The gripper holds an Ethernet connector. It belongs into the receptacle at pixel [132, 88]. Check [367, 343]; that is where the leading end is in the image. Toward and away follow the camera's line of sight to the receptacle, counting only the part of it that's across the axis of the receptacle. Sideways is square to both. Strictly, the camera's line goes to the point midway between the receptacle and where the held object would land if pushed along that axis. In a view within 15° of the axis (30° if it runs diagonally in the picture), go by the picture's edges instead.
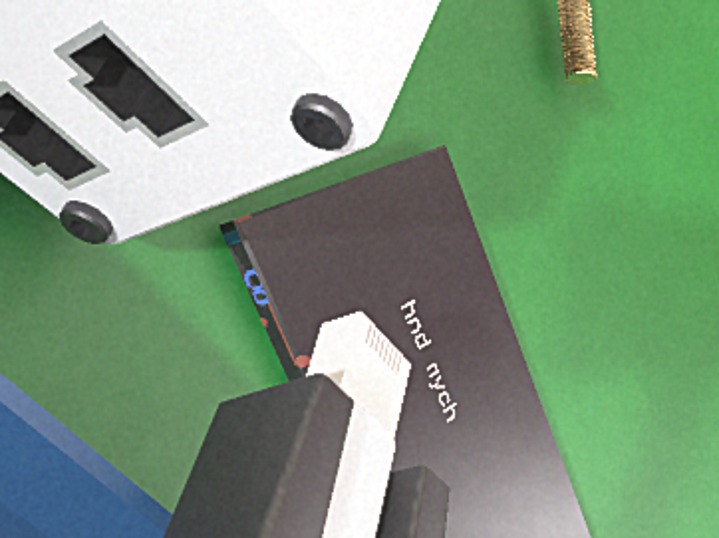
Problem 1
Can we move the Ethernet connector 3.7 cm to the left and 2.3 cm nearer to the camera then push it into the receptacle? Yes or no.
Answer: No. Swing the Ethernet connector's rear end 4° to the left and 9° further from the camera, pivoting on its leading end. Roll it 5° anticlockwise, as seen from its rear end. Then make that move, and slide it straight in.
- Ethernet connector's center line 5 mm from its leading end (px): [360, 370]
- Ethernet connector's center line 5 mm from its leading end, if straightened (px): [355, 372]
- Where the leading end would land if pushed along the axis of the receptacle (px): [371, 334]
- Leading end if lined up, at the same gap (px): [126, 98]
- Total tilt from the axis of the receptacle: 10°
